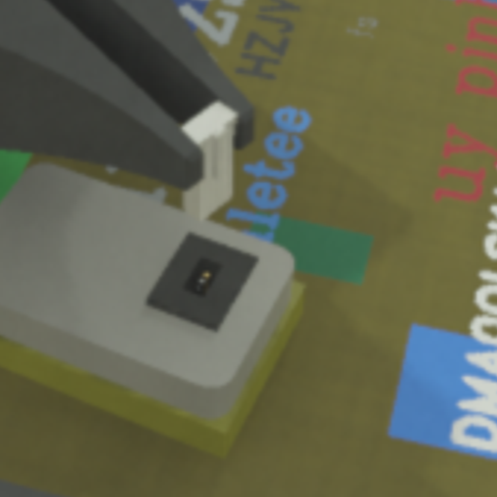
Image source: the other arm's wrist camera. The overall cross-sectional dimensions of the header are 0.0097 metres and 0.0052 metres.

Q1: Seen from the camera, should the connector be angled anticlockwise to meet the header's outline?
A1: Yes
